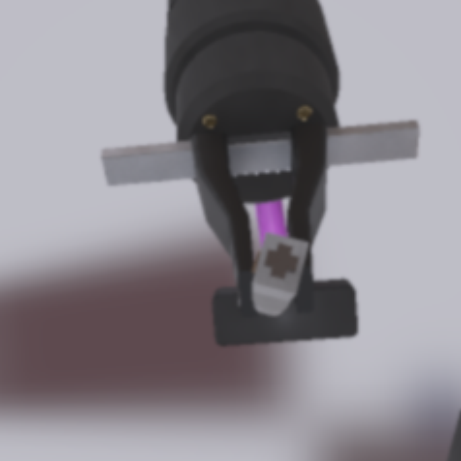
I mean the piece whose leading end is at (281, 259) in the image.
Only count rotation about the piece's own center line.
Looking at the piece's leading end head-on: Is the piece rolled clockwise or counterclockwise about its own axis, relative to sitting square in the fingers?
Clockwise
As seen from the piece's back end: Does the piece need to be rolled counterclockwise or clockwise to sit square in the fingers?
Clockwise
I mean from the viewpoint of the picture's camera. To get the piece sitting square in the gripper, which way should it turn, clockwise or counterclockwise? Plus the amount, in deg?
19° counterclockwise
